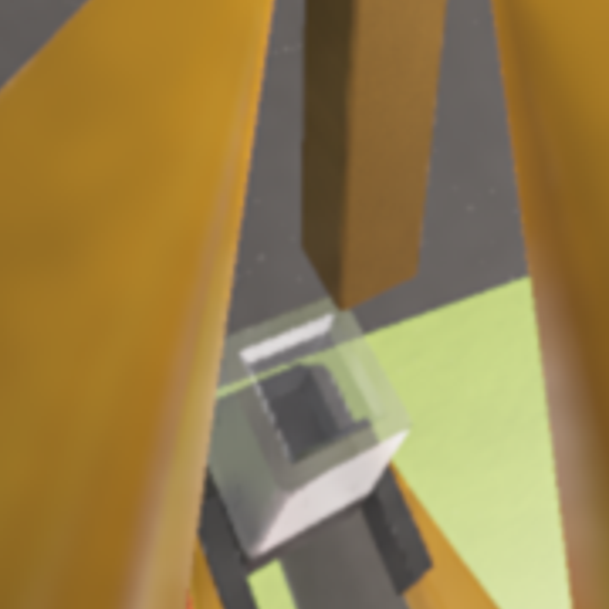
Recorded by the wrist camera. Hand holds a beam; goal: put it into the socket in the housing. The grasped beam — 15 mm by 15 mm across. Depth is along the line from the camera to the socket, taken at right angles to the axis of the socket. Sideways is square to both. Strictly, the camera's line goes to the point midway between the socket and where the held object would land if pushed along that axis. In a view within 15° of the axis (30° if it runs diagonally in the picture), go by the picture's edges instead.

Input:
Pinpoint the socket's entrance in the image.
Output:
(314, 384)

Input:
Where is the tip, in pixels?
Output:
(358, 257)

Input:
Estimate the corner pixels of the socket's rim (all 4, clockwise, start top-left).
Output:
(251, 357), (330, 324), (377, 410), (295, 451)

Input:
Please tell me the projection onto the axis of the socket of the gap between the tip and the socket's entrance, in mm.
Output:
28.3 mm

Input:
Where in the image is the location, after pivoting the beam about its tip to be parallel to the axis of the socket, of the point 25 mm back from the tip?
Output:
(410, 156)

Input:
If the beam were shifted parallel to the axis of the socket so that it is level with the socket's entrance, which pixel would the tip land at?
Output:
(308, 356)

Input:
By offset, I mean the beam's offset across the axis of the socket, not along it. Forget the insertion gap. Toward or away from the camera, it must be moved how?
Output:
Toward the camera

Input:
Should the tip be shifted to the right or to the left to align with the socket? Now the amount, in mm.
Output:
Right, 3.1 mm

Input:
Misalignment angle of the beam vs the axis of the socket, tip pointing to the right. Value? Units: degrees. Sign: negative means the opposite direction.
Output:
15

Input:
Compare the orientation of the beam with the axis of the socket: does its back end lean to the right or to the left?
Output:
Left

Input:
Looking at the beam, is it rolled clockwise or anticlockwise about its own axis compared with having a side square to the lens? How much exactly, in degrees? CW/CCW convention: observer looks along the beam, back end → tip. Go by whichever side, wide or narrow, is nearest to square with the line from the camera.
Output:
Anticlockwise, 31°

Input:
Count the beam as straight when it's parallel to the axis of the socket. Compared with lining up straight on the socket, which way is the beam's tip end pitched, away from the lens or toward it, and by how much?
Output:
Away from the lens, 7°

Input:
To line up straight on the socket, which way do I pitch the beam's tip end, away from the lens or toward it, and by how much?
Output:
Toward the lens, 7°

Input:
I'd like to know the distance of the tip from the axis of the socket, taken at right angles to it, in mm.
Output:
5.0 mm
